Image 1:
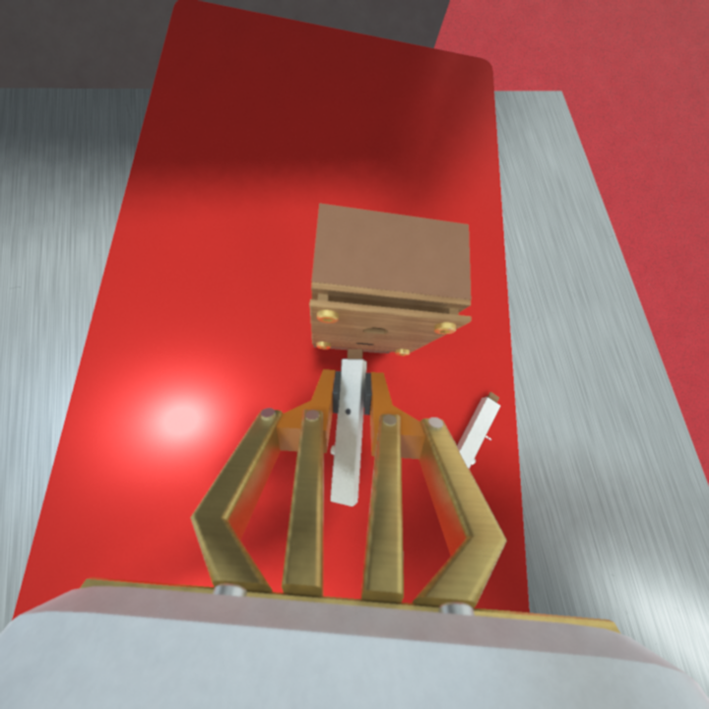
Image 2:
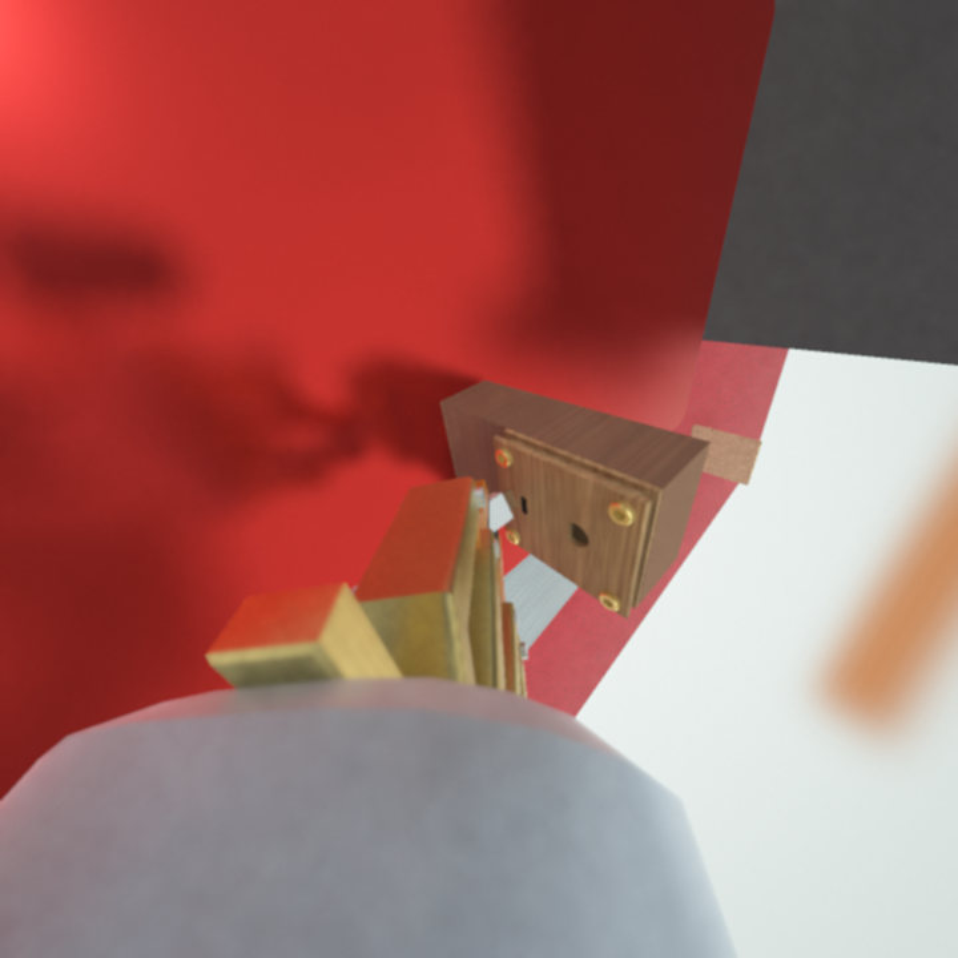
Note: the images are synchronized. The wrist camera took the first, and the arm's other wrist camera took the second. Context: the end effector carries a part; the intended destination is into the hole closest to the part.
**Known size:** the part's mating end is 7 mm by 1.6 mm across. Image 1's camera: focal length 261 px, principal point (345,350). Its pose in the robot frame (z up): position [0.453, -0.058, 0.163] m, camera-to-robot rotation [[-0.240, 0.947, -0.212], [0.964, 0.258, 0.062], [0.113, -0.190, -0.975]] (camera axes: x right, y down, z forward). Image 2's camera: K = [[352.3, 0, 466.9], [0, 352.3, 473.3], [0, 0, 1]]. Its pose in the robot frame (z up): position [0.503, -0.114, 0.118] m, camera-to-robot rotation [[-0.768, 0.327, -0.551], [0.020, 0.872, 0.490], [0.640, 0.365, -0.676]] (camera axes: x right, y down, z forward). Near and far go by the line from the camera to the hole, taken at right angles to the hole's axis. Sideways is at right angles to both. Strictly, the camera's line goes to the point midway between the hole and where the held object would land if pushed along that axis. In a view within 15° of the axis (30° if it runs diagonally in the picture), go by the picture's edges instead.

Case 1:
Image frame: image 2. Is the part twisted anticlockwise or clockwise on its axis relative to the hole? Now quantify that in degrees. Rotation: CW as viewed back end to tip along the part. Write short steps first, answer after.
Across its tip, its midline runs from (509,488) to (517,506)
Matched to the hole, that would run from (512,489) to (514,505)
So it's rolled about 28° anticlockwise
Answer: 28 degrees anticlockwise
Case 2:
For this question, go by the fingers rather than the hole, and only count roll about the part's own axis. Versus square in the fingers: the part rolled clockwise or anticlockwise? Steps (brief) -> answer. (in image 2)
Across its tip, its midline runs from (509,488) to (517,506)
Square in the fingers, that would run from (511,489) to (515,505)
So it's rolled about 21° anticlockwise
Answer: anticlockwise
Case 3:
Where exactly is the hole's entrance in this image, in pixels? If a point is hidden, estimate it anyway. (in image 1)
(364,343)
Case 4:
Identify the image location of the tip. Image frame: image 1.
(355,349)
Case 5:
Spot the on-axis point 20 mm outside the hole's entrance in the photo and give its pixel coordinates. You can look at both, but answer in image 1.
(362,389)
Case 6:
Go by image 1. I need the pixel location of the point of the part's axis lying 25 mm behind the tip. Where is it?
(351,405)
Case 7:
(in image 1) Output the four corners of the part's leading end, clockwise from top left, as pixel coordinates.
(347,348), (362,348), (363,349), (348,349)
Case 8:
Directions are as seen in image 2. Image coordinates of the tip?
(513,497)
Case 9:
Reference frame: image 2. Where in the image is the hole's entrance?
(524,505)
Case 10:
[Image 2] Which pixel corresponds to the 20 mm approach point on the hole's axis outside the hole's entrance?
(482,537)
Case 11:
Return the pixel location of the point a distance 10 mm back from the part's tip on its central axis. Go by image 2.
(492,512)
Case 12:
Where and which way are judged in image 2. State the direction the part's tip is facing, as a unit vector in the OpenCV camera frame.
[0.76, -0.46, 0.46]
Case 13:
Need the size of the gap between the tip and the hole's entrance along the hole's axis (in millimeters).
2.3
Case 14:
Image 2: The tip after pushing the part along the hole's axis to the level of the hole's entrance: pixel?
(517,494)
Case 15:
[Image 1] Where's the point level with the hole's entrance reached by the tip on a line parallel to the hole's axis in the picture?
(355,344)
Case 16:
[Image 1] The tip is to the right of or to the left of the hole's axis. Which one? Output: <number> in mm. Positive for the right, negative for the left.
-4.1
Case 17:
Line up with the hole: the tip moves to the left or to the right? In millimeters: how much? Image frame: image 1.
4.1 mm right
